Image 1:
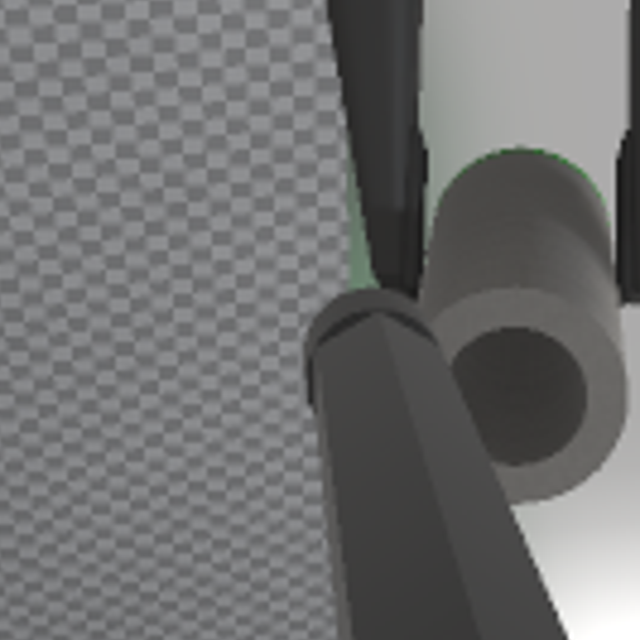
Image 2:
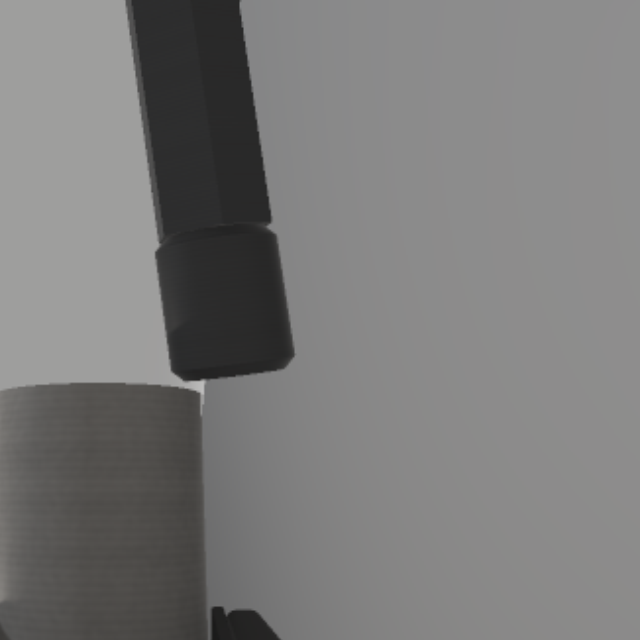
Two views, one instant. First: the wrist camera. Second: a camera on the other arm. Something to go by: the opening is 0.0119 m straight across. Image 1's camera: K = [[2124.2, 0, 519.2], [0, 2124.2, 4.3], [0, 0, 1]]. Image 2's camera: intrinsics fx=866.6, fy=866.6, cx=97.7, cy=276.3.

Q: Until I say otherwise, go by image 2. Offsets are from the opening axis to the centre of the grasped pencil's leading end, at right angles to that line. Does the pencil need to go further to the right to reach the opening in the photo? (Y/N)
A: N
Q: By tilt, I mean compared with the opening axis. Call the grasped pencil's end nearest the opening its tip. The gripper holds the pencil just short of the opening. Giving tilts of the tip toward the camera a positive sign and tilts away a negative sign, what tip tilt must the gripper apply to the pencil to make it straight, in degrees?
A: +9.0°
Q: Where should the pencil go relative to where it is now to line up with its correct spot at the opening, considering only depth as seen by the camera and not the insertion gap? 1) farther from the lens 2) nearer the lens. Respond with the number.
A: 1
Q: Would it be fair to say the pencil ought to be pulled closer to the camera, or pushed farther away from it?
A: pushed
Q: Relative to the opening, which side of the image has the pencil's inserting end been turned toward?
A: Right
